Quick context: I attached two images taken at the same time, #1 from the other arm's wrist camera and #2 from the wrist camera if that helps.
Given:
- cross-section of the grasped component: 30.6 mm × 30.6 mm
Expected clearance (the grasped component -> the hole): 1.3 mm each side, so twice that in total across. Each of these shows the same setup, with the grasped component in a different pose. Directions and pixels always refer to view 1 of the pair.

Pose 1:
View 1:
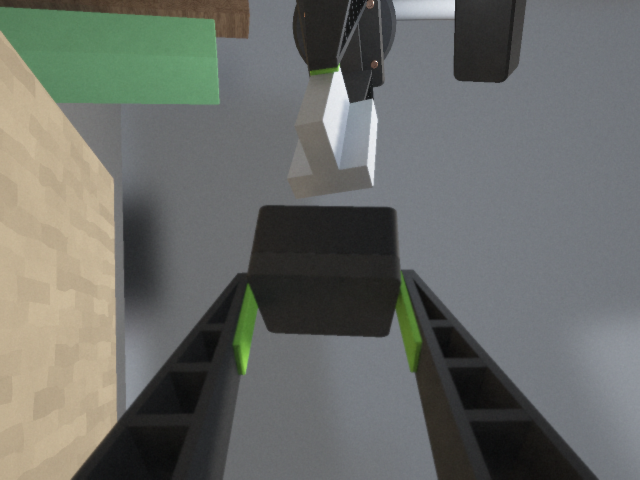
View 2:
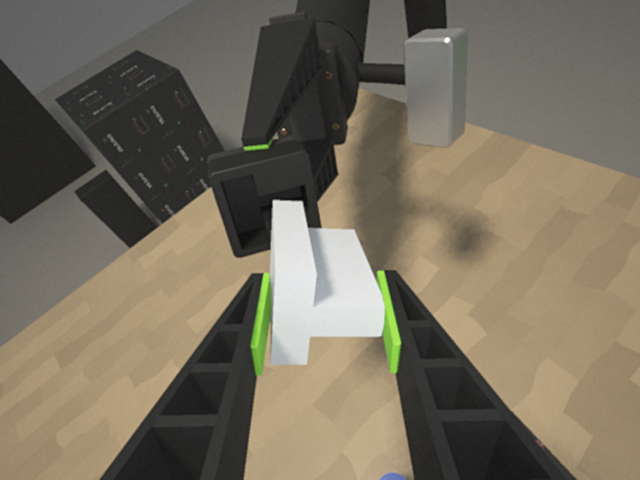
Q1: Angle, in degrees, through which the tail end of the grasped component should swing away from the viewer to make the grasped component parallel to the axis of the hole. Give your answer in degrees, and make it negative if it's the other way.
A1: -8
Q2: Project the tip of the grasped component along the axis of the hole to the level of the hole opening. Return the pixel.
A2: (316, 224)
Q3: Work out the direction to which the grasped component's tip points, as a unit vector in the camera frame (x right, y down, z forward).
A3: [-0.13, 0.73, -0.67]

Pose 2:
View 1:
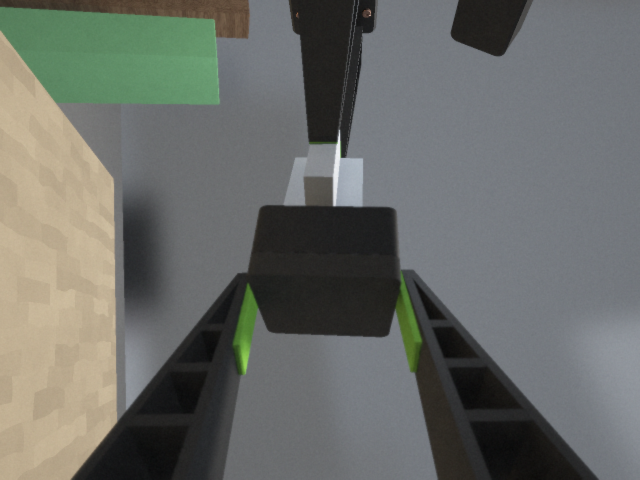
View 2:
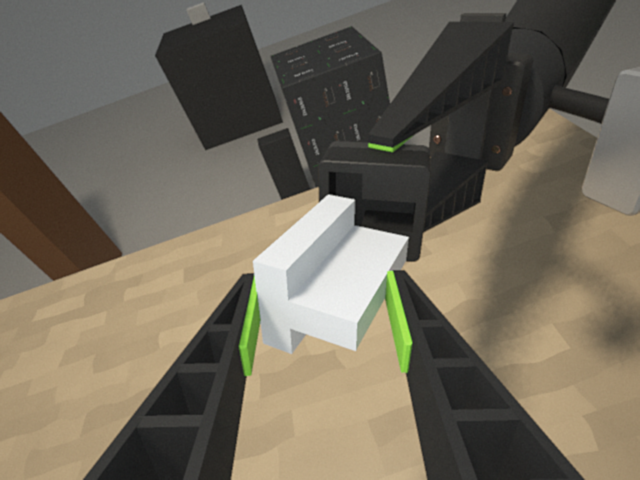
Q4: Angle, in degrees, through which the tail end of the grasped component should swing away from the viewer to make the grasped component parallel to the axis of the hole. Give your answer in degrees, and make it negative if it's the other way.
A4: -14
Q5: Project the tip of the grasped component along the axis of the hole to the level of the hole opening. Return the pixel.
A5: (317, 244)
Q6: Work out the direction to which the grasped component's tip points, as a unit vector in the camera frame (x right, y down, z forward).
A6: [-0.08, 0.66, -0.75]

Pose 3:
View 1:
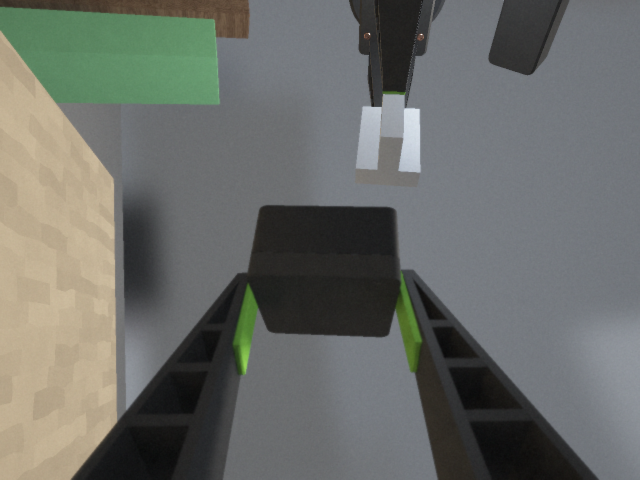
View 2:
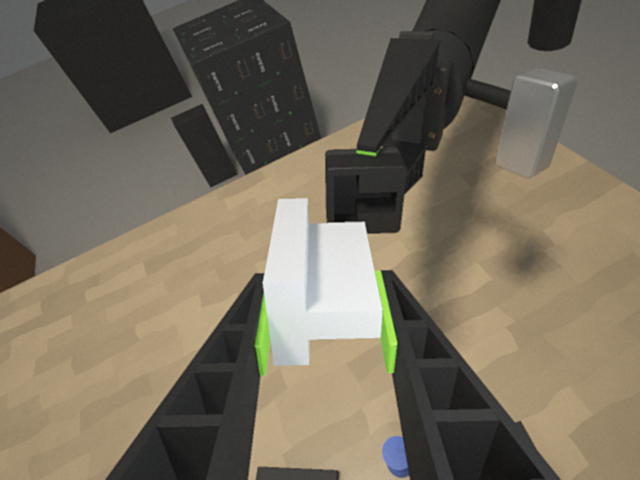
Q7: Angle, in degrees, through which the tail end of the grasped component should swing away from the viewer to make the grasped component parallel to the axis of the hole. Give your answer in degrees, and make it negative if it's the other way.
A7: -1
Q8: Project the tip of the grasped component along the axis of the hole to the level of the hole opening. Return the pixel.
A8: (394, 280)
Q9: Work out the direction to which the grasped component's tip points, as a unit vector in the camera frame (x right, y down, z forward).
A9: [-0.13, 0.81, -0.56]

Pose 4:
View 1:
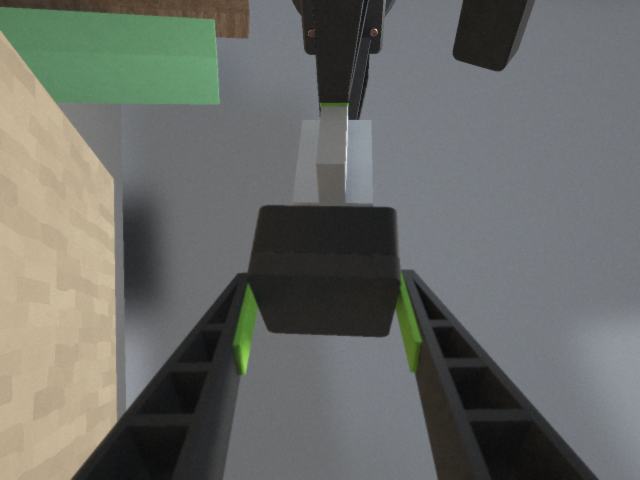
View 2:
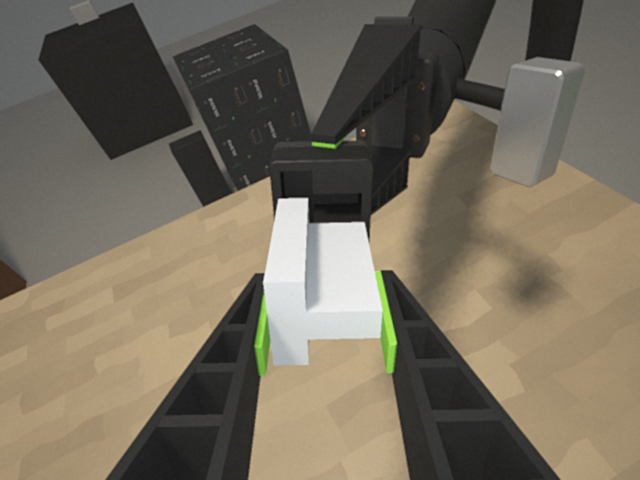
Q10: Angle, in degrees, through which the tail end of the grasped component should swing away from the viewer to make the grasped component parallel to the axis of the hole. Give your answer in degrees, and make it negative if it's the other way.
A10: 0
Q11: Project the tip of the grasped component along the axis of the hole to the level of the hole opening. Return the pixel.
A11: (329, 244)
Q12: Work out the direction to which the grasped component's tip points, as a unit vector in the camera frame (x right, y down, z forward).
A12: [-0.06, 0.82, -0.56]

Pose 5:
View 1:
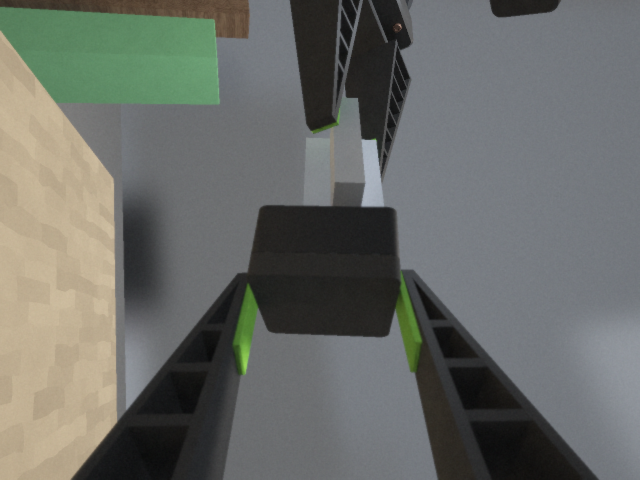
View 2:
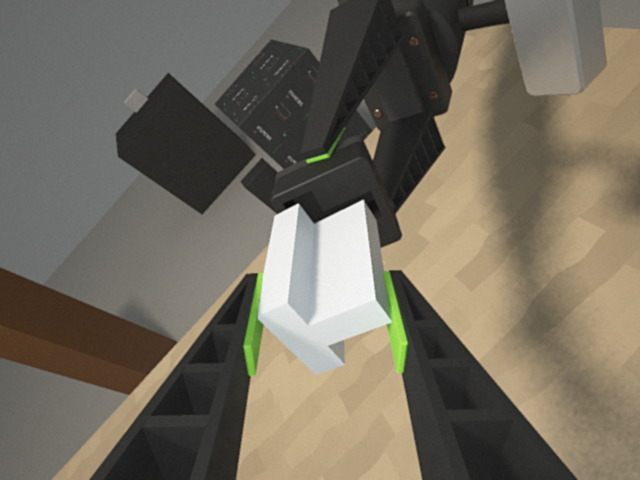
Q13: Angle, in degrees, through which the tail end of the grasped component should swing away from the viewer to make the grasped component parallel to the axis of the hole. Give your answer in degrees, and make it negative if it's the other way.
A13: -3
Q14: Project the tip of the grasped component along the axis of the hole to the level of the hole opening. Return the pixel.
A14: (344, 245)
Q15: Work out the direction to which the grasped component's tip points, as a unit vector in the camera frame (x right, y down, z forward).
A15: [-0.01, 0.79, -0.61]

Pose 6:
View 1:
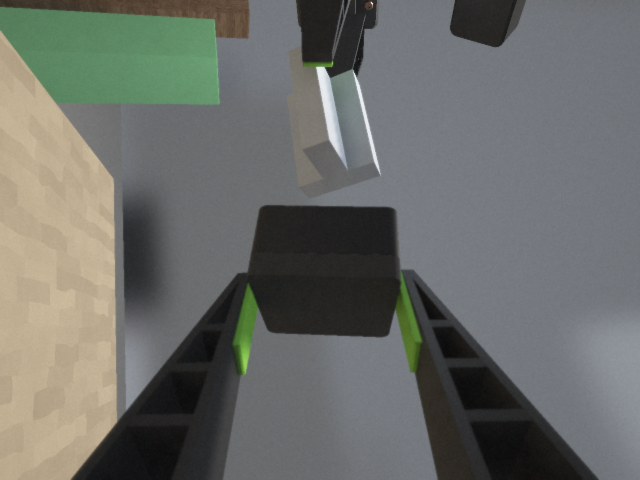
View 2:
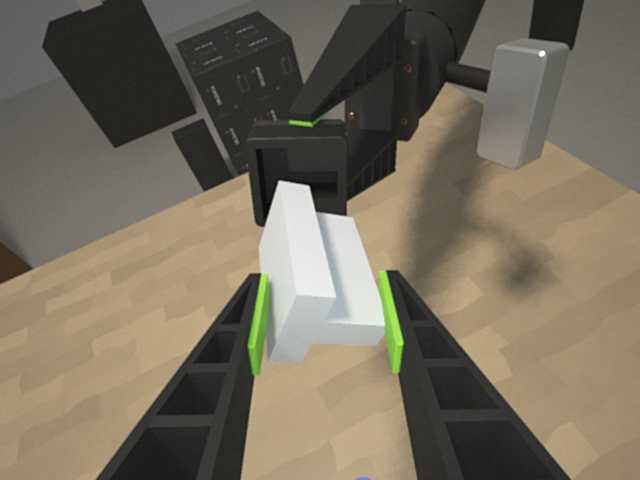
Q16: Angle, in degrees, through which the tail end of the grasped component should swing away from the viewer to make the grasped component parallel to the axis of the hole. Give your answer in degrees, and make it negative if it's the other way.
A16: 9
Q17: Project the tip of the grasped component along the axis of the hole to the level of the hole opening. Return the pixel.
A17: (327, 234)
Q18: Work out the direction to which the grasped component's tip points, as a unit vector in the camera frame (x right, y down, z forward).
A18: [0.13, 0.90, -0.43]
